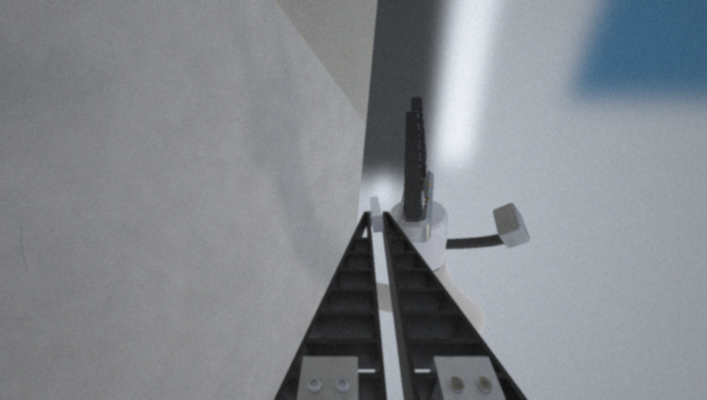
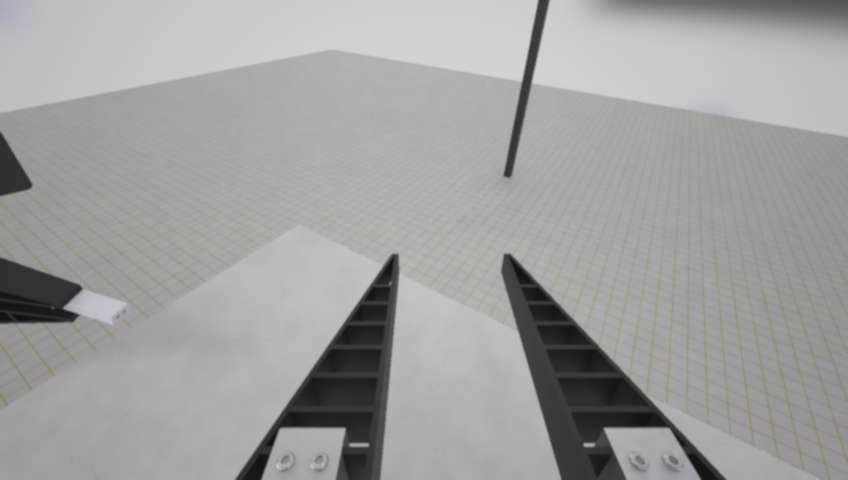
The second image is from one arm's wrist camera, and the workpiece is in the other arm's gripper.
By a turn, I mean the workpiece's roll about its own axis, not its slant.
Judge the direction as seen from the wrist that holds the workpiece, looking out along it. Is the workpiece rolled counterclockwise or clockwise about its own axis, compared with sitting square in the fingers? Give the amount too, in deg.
6.5° counterclockwise
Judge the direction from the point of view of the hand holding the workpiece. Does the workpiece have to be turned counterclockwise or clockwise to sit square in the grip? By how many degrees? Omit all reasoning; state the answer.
6.5° clockwise
